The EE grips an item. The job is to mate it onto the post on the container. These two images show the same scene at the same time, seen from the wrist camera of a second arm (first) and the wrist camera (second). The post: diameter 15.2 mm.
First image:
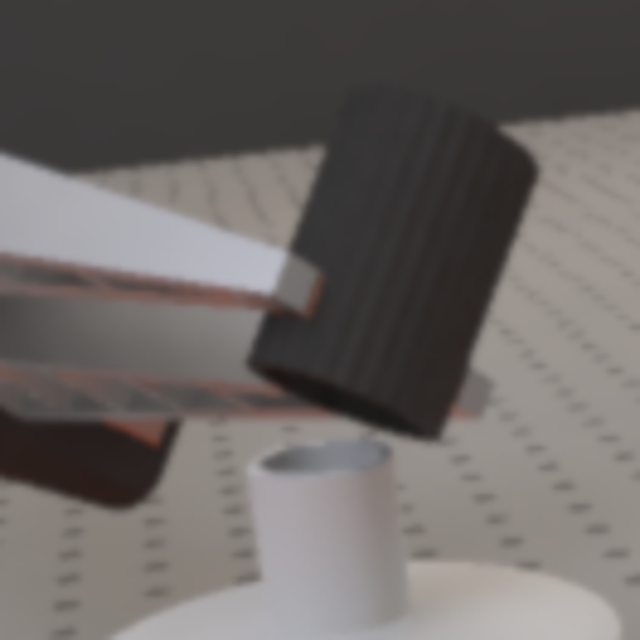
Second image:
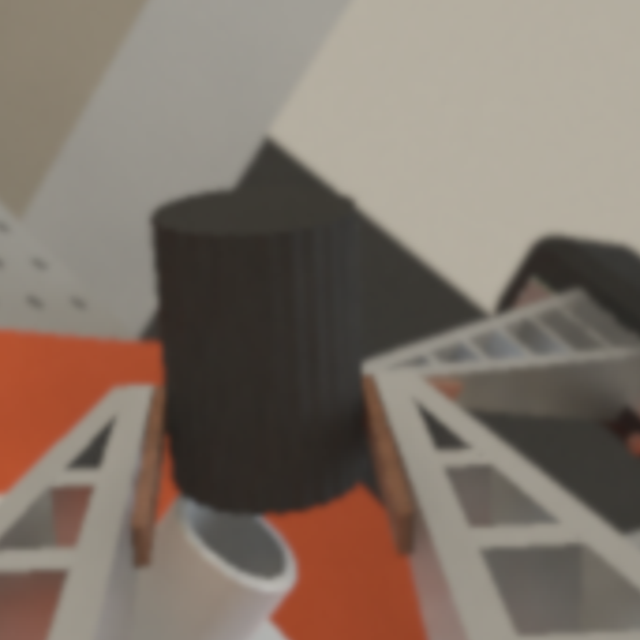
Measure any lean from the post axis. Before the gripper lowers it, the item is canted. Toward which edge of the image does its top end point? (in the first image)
Right
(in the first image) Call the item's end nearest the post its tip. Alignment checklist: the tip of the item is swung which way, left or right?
left
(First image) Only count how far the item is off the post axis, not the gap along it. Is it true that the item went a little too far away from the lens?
No
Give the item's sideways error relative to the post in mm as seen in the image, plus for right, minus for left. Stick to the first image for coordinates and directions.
+3 mm
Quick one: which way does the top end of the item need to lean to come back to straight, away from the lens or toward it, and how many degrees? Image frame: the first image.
Toward the lens, 22.1°
